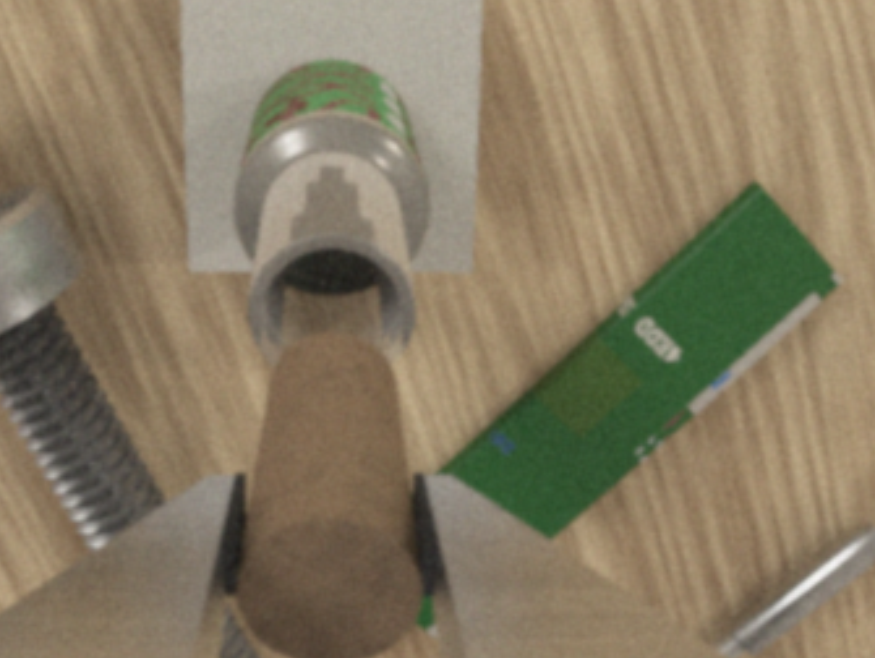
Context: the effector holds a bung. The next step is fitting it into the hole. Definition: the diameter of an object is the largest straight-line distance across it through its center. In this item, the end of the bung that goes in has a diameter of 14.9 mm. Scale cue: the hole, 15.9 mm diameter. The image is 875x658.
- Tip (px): (333, 389)
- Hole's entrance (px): (332, 314)
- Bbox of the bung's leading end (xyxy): [270, 332, 396, 443]
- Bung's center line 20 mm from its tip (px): (331, 489)
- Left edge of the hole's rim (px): (262, 314)
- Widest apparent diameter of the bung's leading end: 127 px
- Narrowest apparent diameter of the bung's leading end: 111 px
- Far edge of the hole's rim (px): (332, 377)
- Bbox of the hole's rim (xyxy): [262, 248, 401, 377]
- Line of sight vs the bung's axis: 28°
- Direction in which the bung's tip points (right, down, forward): [0.01, -0.49, 0.87]
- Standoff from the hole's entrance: 10 mm
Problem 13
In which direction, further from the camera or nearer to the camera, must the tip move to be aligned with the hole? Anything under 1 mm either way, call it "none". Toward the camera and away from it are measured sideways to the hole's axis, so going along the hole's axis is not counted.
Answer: Nearer
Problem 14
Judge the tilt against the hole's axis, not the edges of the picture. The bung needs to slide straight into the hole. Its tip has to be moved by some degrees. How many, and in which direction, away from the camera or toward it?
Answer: 4 degrees, away from the camera.
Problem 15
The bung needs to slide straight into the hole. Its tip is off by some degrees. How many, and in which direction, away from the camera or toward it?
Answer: 4 degrees, toward the camera.
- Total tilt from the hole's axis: 4°
